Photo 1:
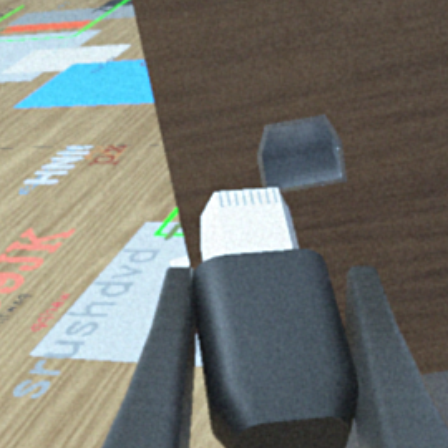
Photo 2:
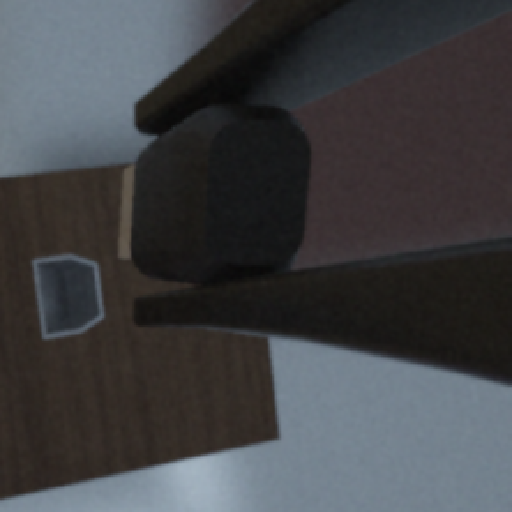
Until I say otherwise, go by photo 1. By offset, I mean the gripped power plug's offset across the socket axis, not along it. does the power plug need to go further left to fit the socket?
no
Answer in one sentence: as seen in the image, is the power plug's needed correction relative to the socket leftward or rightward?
Its needed correction is rightward.
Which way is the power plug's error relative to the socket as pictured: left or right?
Left
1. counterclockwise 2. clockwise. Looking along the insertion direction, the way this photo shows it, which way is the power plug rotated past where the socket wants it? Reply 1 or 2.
2
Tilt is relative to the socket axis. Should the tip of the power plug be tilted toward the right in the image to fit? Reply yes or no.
yes
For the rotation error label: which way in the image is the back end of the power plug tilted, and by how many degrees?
Right, 2°
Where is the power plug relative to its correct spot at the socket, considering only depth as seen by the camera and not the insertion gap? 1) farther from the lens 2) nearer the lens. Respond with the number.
2
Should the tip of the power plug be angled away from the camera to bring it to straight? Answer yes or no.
yes
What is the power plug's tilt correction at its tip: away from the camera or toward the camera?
The tip needs 18° away from the camera.
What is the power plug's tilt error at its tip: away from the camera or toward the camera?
The tip is off by 18° toward the camera.
